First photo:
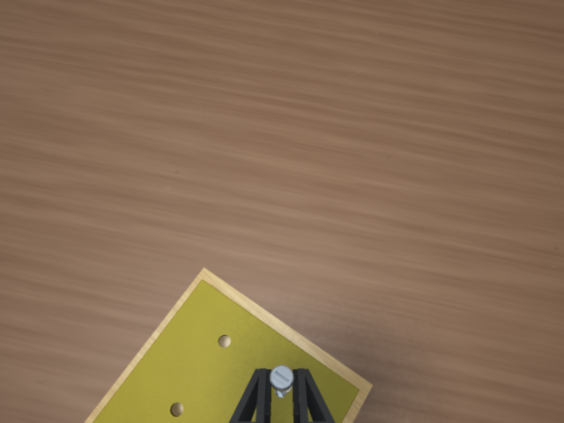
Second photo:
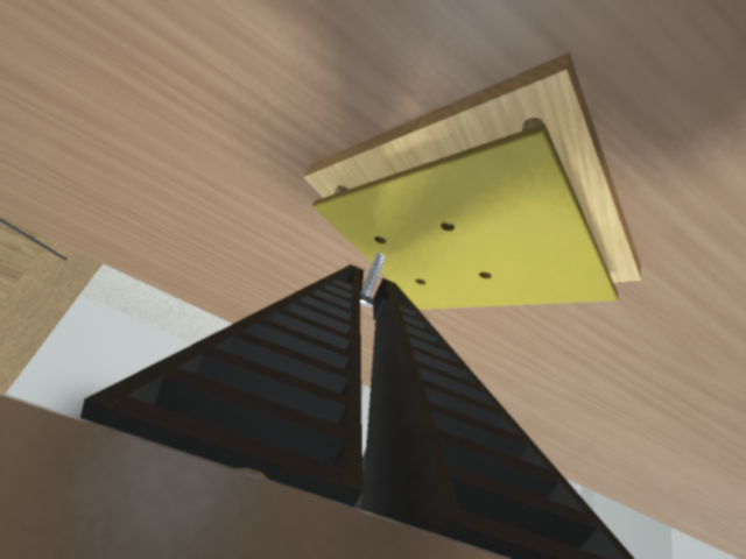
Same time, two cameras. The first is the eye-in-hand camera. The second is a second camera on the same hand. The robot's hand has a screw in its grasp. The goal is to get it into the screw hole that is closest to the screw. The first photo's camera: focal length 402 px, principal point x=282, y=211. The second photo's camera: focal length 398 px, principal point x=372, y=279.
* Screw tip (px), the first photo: x=280, y=391
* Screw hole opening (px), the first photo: x=285, y=386
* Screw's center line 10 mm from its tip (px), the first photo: x=281, y=384
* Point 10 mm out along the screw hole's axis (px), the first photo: x=286, y=386
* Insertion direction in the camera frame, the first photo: [-0.03, 0.38, 0.92]
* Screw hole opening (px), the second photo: x=380, y=240
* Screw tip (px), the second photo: x=381, y=255
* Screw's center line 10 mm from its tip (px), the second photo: x=371, y=280
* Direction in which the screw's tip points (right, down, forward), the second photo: [0.36, -0.91, 0.21]
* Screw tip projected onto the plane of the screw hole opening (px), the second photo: x=386, y=240
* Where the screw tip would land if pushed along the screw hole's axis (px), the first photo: x=280, y=391
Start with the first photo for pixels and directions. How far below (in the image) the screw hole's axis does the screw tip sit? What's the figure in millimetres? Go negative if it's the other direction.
1.7
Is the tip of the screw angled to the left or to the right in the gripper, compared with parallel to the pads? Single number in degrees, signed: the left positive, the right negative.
1.0
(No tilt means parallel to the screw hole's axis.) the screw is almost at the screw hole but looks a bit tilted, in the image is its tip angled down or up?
its tip is angled down.
